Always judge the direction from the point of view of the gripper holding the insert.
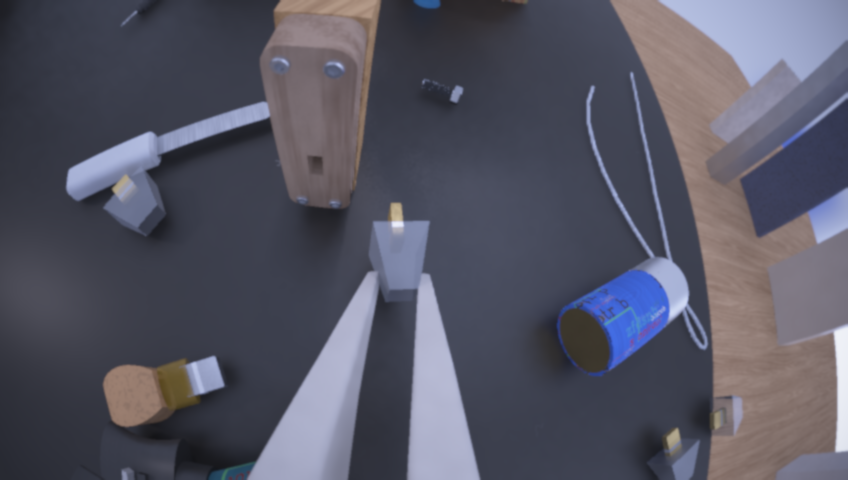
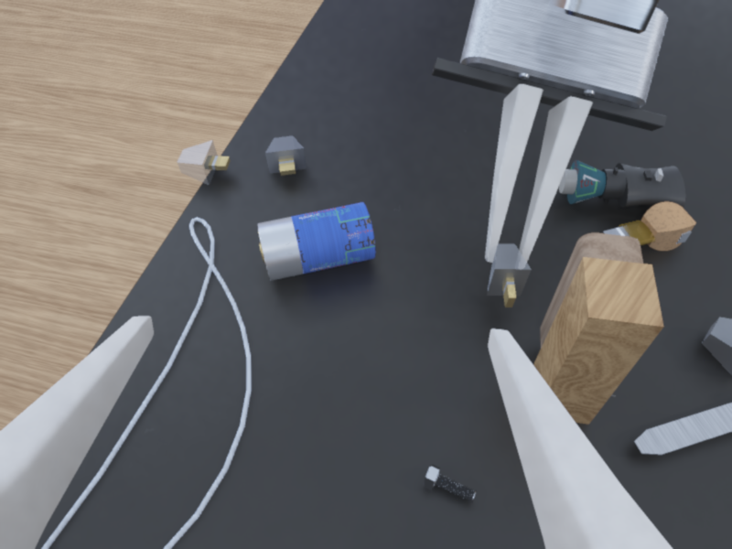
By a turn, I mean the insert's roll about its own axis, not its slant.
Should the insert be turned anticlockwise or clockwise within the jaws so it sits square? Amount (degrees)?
anticlockwise, 10°
